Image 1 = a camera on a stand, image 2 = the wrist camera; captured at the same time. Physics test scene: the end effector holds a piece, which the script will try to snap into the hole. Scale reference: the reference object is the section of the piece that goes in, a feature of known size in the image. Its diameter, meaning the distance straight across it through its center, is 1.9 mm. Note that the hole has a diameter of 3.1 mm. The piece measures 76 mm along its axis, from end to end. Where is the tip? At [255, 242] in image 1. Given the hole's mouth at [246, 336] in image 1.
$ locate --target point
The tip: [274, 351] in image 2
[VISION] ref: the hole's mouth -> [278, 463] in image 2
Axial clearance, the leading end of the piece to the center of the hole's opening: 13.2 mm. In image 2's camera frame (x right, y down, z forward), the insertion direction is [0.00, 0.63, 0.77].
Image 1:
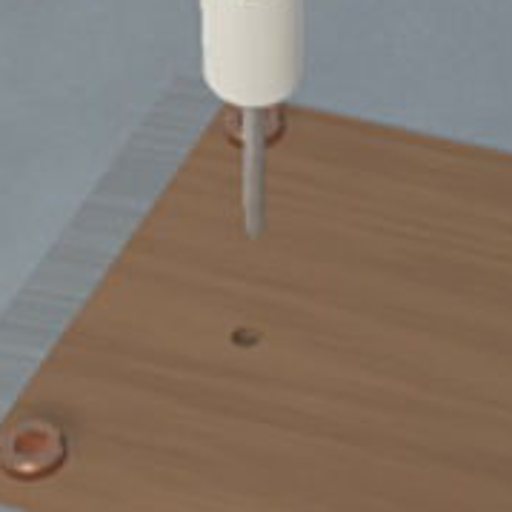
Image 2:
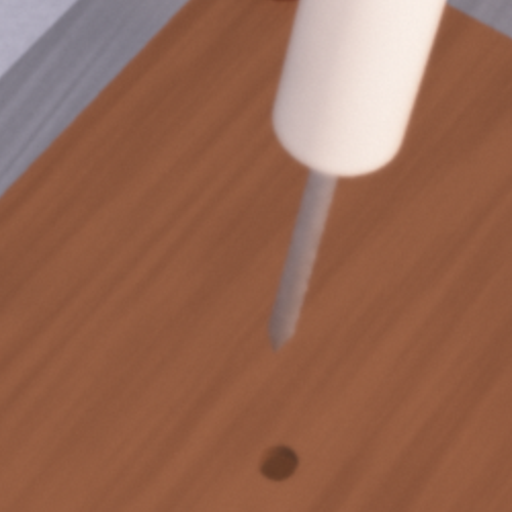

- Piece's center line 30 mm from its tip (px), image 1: [252, 49]
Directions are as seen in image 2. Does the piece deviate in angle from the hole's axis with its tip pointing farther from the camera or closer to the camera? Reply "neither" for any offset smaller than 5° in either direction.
neither
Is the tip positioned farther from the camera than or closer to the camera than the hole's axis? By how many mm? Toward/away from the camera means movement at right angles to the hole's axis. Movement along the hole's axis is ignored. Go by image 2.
Farther, 2.4 mm
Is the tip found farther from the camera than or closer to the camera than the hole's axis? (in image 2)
Farther
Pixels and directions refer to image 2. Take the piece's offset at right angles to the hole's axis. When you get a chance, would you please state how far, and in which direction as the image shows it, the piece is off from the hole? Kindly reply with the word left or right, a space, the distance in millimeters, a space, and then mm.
right 0.7 mm
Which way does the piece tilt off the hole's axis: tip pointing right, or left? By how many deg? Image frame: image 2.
Left, 12.3°
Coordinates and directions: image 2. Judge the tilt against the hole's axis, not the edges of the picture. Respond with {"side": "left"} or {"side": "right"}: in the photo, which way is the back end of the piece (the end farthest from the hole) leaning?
{"side": "right"}
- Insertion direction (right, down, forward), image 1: [0.03, 0.70, 0.71]
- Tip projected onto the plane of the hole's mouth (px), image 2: [283, 434]
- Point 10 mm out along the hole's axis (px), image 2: [271, 401]
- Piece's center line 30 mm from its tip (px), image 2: [345, 97]
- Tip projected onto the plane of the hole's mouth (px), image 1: [270, 334]
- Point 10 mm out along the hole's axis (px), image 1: [234, 267]
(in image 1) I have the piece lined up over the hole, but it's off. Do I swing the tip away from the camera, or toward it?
Toward the camera.
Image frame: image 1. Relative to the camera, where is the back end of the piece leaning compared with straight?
Toward the camera
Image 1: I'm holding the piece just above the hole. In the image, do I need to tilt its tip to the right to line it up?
Yes
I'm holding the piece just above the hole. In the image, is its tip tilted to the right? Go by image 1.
No
